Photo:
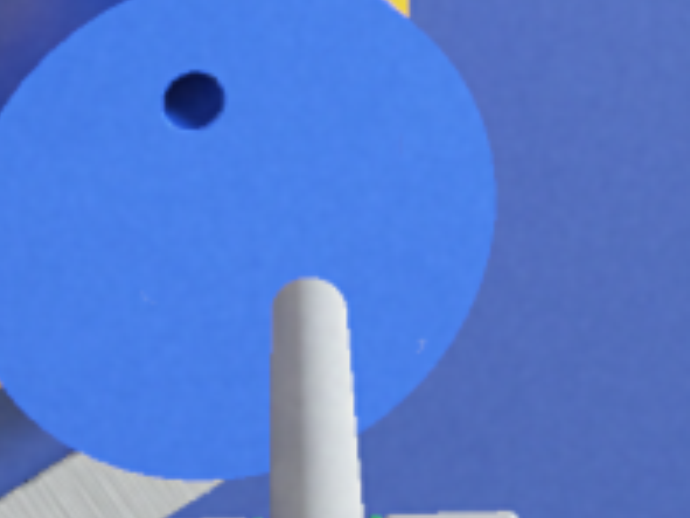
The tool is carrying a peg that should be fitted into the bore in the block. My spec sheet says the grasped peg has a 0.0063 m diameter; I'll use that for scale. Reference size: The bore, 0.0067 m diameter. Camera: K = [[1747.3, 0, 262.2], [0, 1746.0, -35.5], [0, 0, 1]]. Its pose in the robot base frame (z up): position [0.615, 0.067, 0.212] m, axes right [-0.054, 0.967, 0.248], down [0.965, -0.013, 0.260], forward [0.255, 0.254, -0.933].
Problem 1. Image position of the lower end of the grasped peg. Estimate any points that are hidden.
[308, 311]
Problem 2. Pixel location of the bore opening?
[193, 102]
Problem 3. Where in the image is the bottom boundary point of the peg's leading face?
[308, 345]
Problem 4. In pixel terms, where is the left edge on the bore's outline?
[163, 104]
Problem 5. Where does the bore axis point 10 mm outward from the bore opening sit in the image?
[213, 134]
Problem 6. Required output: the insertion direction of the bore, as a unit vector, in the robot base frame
[0.00, 0.00, -1.00]
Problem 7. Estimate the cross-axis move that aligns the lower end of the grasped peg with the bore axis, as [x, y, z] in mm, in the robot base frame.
[-2.6, -0.2, 0.0]
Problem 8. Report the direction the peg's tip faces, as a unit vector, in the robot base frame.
[-0.02, 0.26, -0.97]
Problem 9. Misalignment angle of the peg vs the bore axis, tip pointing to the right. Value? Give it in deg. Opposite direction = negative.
15
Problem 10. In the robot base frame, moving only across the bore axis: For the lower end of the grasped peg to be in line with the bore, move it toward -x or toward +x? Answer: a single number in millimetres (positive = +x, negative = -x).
-2.6
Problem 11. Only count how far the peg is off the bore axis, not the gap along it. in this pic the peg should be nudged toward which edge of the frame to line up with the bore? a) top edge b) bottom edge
a
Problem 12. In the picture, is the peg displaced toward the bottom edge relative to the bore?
Yes
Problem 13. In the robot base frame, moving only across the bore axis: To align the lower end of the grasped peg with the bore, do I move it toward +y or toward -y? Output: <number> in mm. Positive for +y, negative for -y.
-0.2
